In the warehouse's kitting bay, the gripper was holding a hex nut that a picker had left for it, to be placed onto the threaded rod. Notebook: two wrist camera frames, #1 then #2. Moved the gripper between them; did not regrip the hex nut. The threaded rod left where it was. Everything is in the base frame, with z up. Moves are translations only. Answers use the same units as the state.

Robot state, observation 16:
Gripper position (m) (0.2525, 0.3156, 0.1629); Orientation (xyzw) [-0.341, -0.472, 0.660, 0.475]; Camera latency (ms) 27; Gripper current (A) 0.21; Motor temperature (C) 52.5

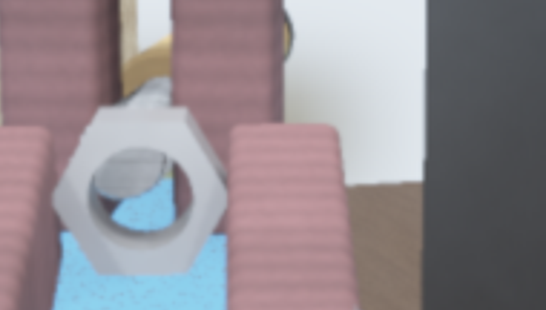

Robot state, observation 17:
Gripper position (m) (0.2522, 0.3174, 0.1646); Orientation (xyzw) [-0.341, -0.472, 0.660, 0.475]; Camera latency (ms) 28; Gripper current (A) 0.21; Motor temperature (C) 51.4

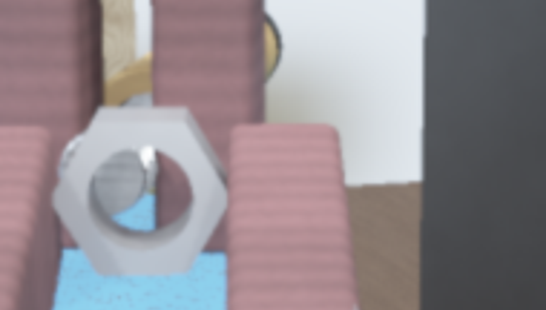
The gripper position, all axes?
(0.2522, 0.3174, 0.1646)
